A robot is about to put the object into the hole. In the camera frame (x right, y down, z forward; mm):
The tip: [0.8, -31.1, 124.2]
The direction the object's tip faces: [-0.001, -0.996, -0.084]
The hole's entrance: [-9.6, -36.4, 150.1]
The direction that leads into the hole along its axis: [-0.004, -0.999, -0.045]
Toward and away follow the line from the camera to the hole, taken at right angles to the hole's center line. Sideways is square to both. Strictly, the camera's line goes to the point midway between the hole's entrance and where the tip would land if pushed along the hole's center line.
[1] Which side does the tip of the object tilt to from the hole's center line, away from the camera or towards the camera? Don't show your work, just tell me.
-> towards
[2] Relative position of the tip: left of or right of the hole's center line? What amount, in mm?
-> 9.6 mm right
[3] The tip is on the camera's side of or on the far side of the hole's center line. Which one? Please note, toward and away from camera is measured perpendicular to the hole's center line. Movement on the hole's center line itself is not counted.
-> camera's side
